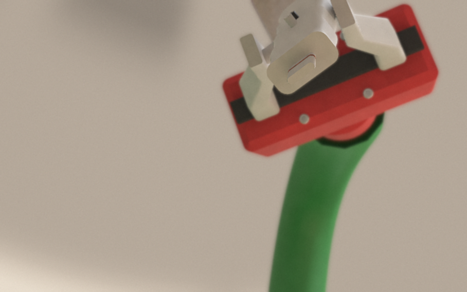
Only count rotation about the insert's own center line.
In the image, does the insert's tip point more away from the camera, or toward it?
toward

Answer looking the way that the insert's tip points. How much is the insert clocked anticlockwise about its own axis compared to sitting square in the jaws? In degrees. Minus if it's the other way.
-16

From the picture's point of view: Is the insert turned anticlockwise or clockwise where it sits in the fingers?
anticlockwise
